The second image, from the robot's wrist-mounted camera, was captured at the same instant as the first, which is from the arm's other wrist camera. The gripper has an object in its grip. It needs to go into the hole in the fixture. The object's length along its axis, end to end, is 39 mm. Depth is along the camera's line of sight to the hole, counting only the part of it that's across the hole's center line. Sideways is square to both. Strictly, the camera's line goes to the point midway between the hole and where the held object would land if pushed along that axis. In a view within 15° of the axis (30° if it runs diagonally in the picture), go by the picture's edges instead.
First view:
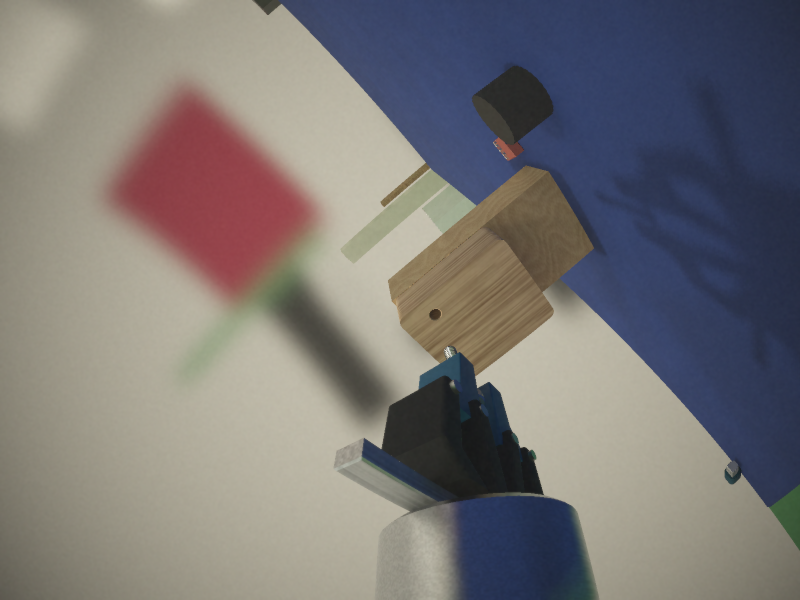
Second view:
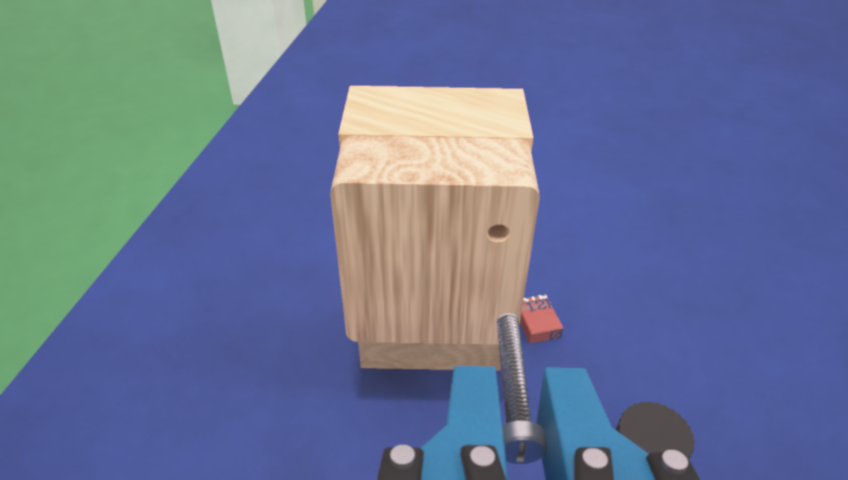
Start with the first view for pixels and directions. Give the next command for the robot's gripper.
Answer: It's lined up and straight, so push it straight in.
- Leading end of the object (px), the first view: (449, 350)
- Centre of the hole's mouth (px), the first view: (435, 314)
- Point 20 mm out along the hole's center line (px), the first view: (442, 333)
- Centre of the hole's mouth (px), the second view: (498, 233)
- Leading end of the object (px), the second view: (507, 320)
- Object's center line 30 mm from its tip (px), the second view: (517, 417)
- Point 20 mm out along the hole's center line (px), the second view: (503, 278)
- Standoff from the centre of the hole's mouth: 36.0 mm
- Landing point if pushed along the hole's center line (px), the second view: (498, 233)
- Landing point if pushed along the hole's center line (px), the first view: (435, 314)
